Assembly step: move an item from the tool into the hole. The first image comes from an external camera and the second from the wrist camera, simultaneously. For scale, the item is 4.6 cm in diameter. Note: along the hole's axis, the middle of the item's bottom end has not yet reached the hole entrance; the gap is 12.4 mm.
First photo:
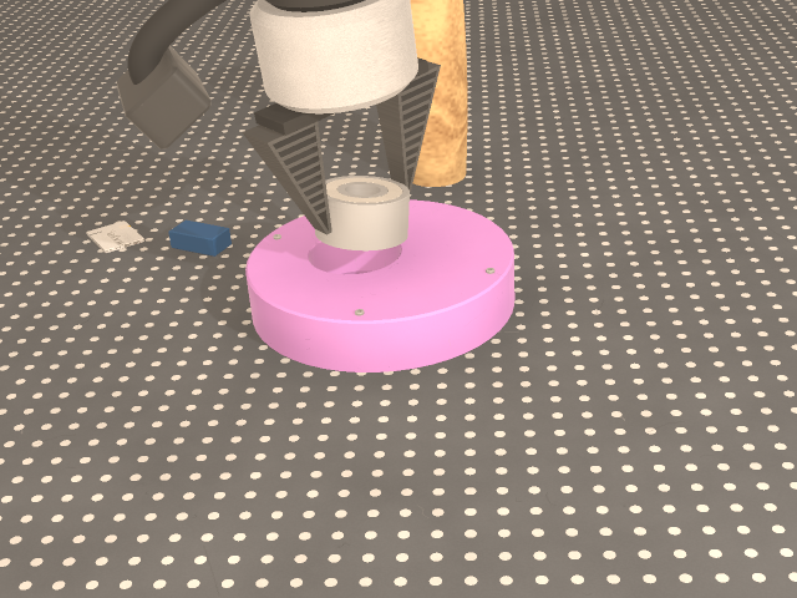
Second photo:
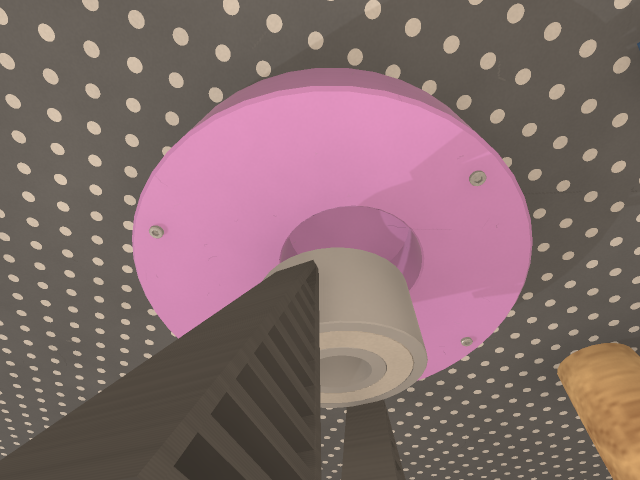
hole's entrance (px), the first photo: (354, 252)
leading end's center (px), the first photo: (361, 233)
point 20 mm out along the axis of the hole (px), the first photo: (351, 216)
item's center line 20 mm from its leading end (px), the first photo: (362, 195)
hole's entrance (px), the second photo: (350, 268)
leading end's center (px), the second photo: (332, 301)
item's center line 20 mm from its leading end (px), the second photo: (337, 361)
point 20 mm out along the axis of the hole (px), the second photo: (354, 313)
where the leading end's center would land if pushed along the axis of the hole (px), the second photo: (332, 274)
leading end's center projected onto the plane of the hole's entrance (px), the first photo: (363, 256)

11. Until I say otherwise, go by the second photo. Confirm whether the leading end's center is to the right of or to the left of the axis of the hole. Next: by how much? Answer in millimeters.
left, 6.2 mm

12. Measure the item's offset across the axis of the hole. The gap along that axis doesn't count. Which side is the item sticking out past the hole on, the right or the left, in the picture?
left

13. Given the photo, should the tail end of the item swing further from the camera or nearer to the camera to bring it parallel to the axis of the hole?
nearer

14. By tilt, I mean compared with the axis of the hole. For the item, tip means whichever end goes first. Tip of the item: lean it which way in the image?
Right

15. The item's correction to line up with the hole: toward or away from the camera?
Toward

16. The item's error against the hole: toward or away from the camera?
Away
